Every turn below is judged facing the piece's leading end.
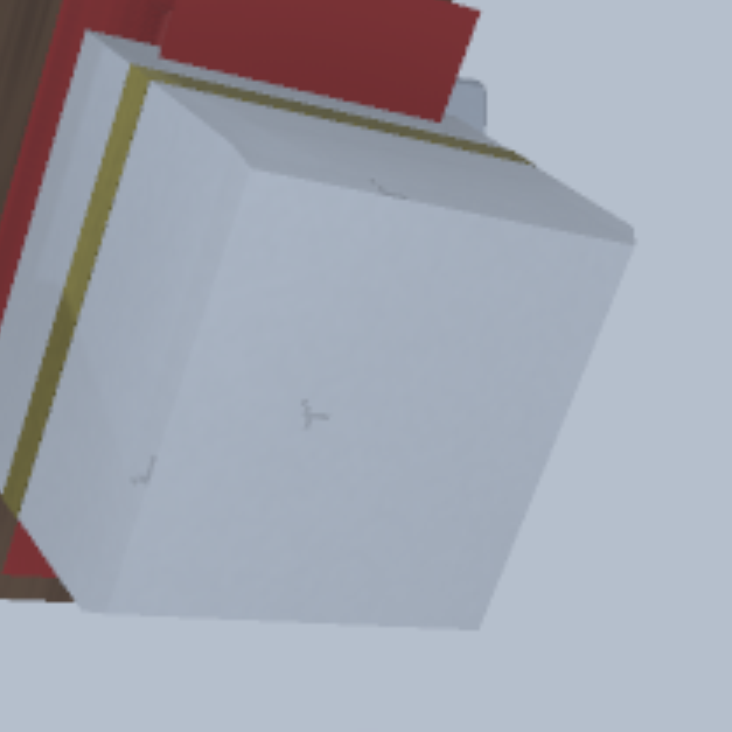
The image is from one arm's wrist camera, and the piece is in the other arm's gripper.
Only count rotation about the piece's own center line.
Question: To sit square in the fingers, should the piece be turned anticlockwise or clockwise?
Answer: anticlockwise
